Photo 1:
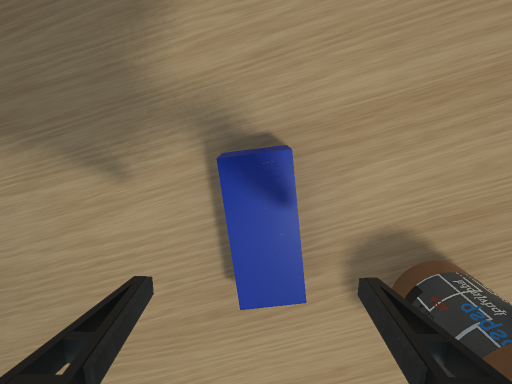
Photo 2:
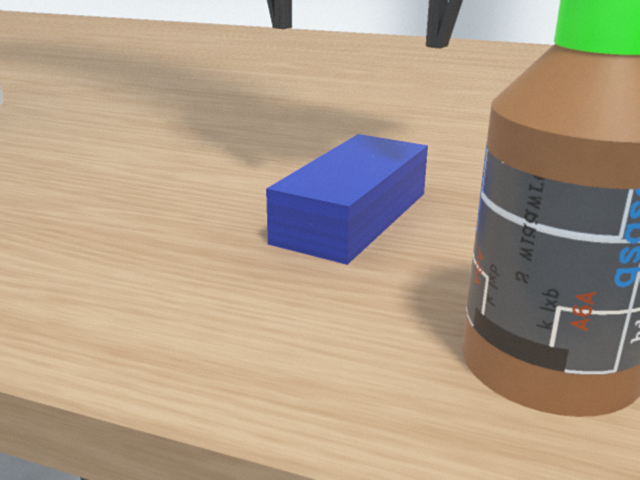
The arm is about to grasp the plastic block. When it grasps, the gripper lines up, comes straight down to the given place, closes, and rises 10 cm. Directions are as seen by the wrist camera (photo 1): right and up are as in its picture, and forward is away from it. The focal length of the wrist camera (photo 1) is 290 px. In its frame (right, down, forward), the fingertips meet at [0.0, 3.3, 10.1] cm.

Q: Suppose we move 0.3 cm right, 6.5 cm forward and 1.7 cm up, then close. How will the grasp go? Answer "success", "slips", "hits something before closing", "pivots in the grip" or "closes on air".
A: success

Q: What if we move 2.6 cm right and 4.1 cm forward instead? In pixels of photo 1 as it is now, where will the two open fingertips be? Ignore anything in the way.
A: [236, 258] and [382, 259]

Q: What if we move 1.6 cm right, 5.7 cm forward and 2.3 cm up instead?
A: [220, 209] and [350, 210]

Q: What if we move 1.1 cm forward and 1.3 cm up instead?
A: [163, 240] and [347, 242]

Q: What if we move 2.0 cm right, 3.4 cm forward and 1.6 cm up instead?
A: [222, 227] and [375, 227]

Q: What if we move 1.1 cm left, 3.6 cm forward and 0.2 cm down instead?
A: [156, 265] and [307, 266]

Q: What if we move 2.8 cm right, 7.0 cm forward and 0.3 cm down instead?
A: [243, 252] and [364, 253]

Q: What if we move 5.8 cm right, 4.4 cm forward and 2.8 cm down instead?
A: [301, 312] and [444, 313]

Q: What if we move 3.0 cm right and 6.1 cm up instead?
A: [240, 109] and [444, 110]
